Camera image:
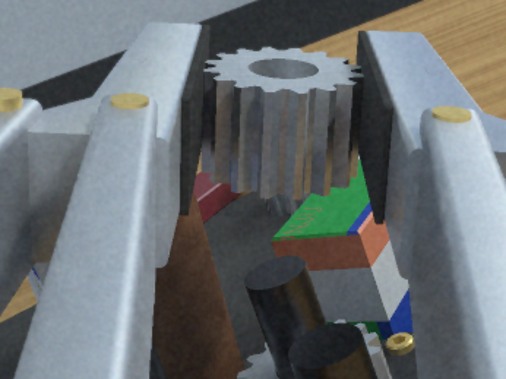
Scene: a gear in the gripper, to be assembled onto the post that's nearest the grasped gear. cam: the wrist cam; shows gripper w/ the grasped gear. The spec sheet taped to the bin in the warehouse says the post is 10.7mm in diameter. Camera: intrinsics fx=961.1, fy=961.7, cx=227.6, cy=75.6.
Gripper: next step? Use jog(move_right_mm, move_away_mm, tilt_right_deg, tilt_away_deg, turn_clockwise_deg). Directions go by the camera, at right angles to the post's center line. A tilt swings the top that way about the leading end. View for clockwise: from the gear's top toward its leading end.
jog(-6.5, -2.1, -20, 5, 0)
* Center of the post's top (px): x=274, y=272
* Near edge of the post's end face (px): x=278, y=285
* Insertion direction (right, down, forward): [0.33, 0.92, 0.22]
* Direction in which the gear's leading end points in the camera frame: [-0.03, 0.96, 0.29]

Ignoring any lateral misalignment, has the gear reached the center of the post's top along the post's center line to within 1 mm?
No
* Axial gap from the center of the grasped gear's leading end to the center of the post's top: 16 mm
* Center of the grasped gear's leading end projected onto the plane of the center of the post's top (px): x=309, y=253
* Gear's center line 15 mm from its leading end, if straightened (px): x=249, y=83
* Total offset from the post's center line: 7 mm
